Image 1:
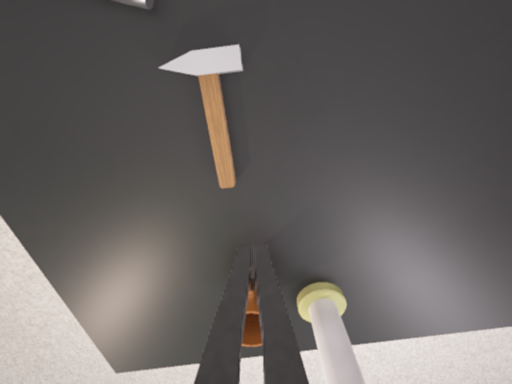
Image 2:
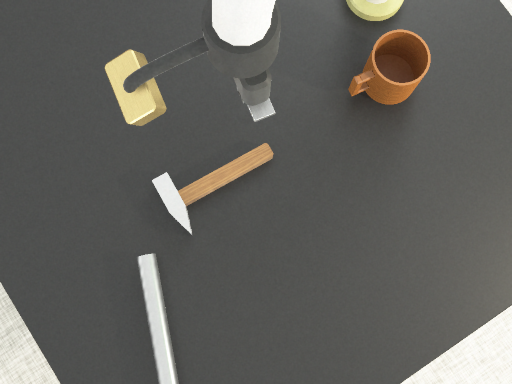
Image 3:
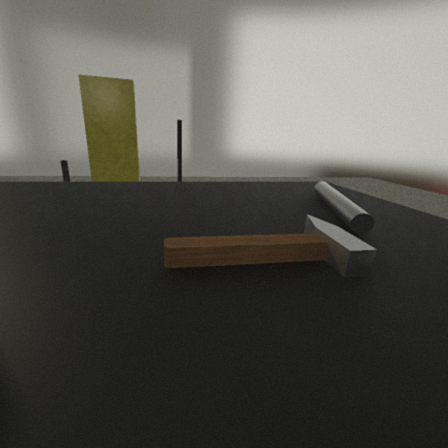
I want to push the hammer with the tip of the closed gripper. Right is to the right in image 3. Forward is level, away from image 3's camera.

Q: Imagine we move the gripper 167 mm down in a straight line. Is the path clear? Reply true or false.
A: true
